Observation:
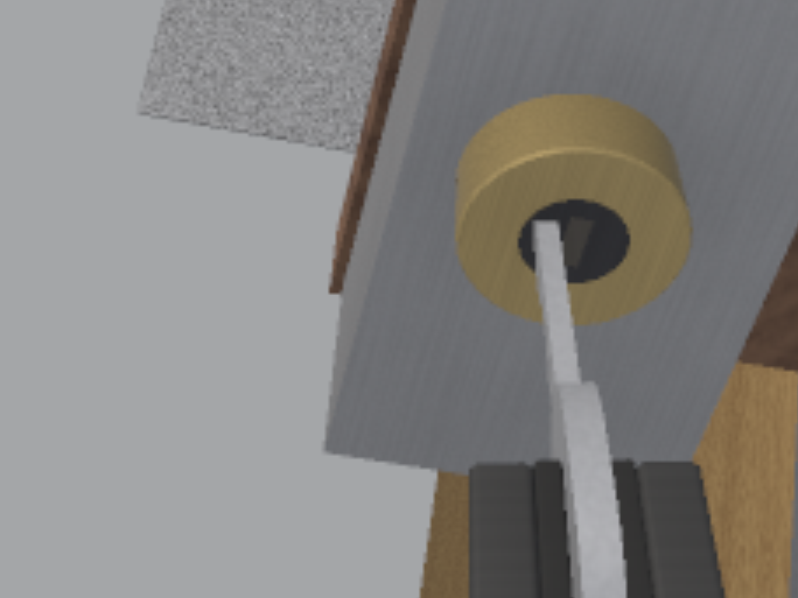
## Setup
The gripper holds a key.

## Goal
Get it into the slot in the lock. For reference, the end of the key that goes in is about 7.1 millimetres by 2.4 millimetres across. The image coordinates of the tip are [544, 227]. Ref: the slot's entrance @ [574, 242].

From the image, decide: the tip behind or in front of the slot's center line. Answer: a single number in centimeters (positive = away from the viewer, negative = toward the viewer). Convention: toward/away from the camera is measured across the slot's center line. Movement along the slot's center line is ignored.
-0.44
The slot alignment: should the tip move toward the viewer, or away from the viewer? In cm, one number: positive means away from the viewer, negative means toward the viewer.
0.44
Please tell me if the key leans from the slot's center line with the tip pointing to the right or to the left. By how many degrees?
Left, 2 deg
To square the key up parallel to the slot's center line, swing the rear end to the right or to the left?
Left
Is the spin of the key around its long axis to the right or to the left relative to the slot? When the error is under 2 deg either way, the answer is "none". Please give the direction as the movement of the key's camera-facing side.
Left
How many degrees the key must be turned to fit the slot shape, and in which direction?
14° clockwise
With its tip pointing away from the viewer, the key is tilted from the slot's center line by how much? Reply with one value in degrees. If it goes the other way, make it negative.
-1
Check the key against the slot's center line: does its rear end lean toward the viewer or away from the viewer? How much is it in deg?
Away, 1 deg
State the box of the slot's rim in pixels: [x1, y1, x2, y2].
[554, 216, 593, 267]
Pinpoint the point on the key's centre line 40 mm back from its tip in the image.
[589, 589]
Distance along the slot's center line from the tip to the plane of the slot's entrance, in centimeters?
0.17 cm
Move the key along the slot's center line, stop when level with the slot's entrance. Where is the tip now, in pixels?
[543, 216]
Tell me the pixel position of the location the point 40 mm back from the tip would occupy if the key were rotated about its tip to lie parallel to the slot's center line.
[573, 587]
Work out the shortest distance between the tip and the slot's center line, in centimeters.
0.55 cm
